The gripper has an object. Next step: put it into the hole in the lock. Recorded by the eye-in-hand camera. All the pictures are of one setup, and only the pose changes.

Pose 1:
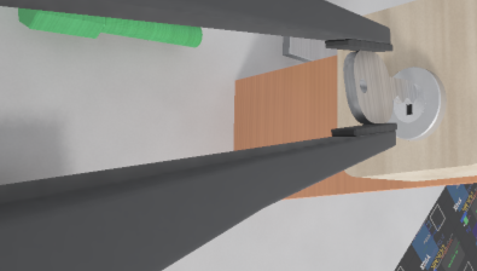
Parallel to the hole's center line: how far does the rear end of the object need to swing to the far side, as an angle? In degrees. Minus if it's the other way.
15
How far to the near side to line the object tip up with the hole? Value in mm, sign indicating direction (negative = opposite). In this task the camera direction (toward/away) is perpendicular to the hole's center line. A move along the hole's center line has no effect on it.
-2
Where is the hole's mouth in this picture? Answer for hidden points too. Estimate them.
(409, 102)

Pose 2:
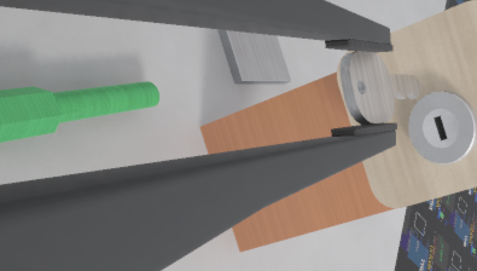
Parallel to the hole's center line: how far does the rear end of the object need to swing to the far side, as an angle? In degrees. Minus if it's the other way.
0
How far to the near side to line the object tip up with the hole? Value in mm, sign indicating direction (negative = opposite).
5
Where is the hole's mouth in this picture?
(440, 128)

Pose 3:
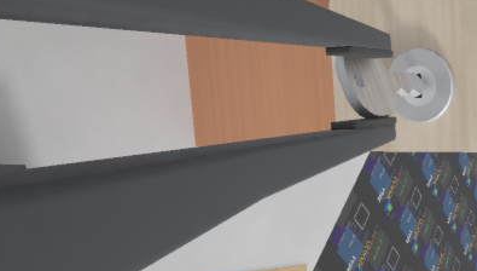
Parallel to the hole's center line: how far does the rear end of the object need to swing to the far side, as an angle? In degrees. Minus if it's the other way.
-2
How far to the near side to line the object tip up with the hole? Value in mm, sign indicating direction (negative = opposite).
-2
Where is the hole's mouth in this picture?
(418, 85)

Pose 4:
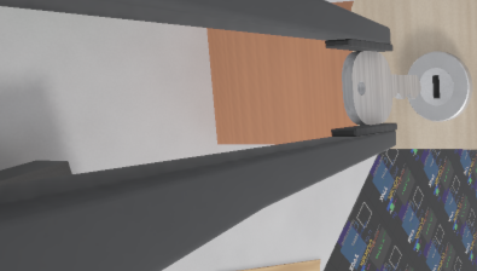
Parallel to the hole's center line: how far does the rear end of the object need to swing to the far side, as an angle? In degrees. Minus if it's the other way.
0
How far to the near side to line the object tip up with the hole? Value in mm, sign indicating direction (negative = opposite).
0
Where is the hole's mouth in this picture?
(436, 86)

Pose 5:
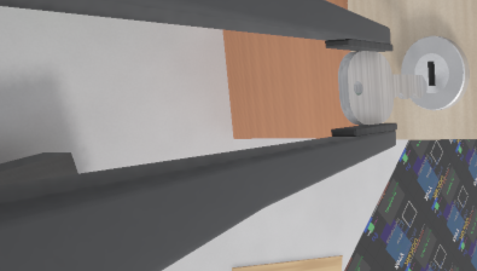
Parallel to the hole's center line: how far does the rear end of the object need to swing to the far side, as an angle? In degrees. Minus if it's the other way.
0
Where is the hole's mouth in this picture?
(431, 73)

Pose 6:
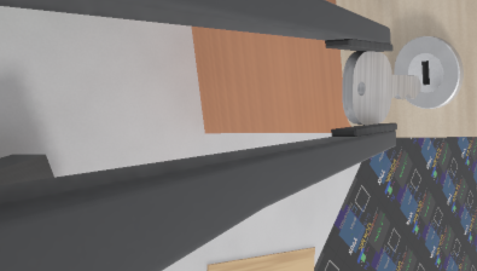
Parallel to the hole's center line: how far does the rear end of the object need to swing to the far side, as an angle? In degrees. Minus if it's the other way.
0
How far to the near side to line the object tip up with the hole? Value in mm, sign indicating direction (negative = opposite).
0
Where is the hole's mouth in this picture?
(425, 72)

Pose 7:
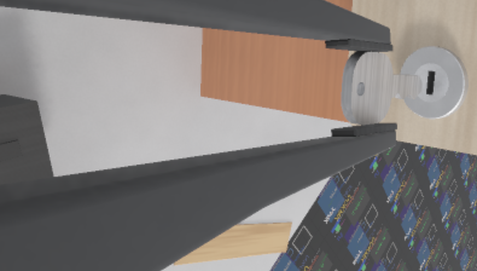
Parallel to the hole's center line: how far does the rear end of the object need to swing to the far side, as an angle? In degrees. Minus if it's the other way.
-1
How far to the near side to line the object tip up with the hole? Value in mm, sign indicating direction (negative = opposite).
1
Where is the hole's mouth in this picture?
(430, 82)
